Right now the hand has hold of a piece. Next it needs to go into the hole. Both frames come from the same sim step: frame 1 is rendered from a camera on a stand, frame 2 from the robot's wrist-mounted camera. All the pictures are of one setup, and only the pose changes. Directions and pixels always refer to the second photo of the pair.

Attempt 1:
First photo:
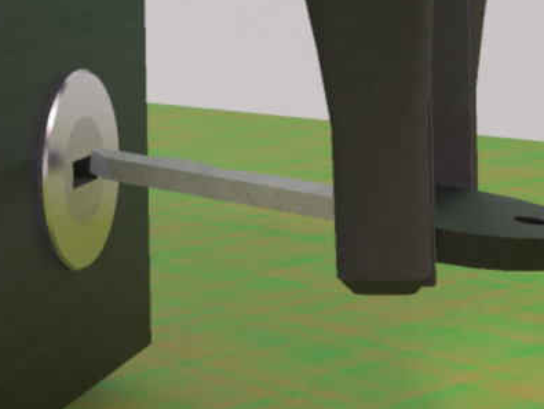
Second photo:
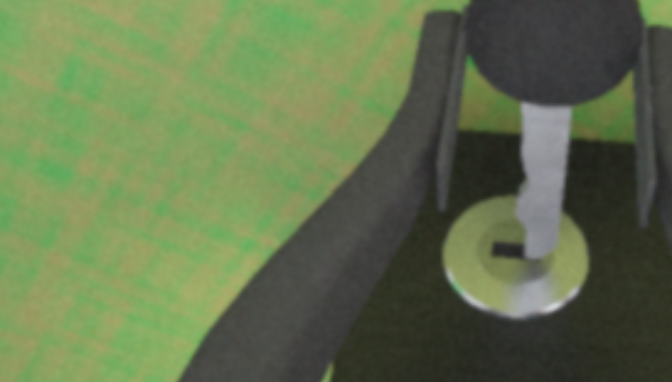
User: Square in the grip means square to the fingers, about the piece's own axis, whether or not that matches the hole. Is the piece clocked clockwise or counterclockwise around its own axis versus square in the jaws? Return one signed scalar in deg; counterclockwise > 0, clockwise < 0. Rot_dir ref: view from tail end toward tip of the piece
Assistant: 0
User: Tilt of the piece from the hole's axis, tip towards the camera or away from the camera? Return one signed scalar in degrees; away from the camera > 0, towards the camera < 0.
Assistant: -8
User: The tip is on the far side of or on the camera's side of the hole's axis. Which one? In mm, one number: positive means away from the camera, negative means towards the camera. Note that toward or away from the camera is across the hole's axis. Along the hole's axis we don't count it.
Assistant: -1.8
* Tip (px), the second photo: (532, 252)
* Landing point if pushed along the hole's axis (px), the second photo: (531, 261)
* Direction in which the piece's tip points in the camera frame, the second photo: [-0.04, 0.87, 0.50]

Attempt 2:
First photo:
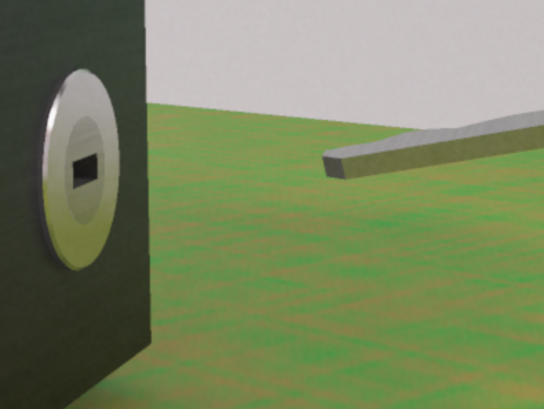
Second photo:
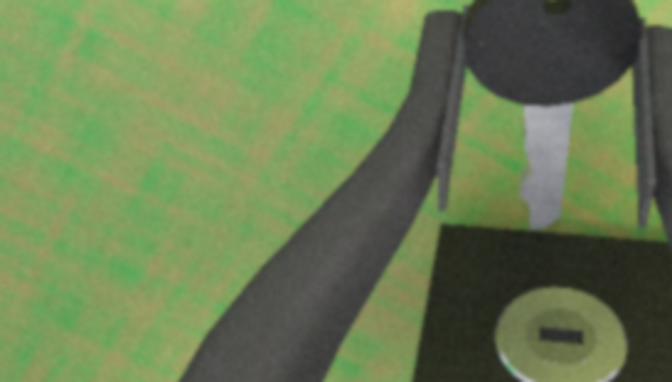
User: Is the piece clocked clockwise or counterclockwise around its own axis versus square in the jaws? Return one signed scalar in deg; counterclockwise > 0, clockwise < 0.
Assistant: 9
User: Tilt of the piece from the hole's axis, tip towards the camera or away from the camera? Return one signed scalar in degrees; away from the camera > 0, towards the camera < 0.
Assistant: 11
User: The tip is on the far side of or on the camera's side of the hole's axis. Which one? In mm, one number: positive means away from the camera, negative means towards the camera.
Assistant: -0.9
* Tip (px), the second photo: (536, 222)
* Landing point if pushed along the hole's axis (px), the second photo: (527, 335)
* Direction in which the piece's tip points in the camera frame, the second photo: [-0.01, 0.76, 0.65]
